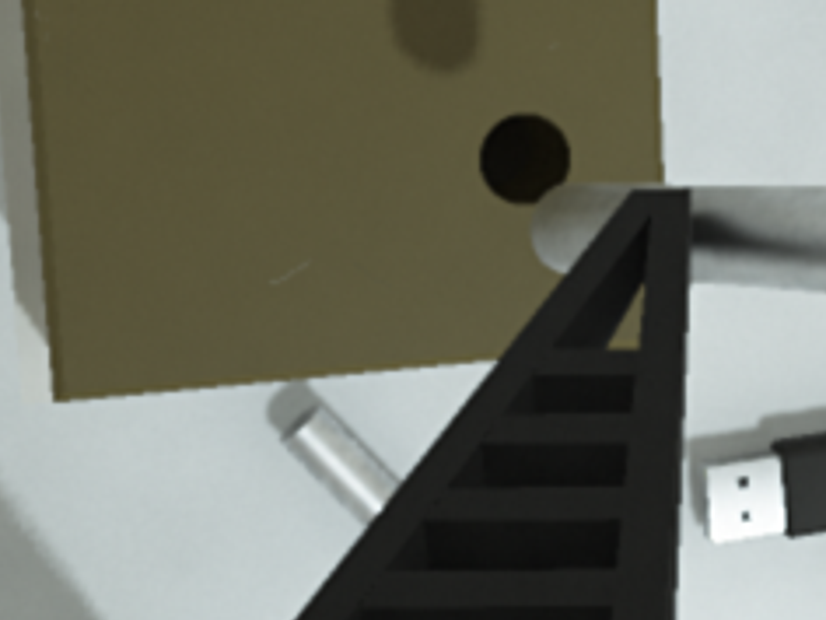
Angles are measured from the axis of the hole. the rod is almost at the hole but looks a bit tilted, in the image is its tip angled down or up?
its tip is angled down.

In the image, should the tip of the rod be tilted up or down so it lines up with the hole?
up

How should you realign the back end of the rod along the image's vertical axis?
Tilt it down

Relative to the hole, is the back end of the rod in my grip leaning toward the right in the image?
Yes

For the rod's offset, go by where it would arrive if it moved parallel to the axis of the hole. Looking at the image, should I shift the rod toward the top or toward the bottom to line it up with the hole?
Shift it toward the top of the image.

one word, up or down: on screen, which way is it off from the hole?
down

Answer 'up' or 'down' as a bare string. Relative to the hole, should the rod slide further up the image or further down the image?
up
